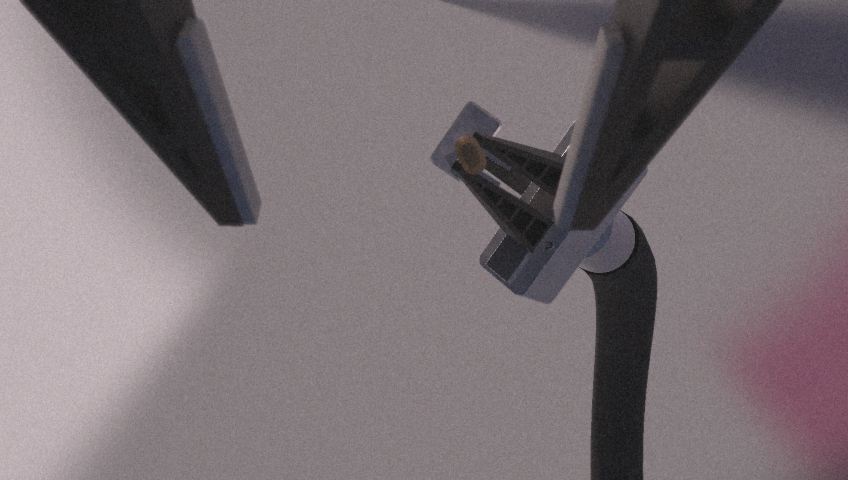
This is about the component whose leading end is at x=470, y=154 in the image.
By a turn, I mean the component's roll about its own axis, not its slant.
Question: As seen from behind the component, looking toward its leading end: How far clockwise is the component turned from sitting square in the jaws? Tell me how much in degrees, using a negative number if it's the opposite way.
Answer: -29.7
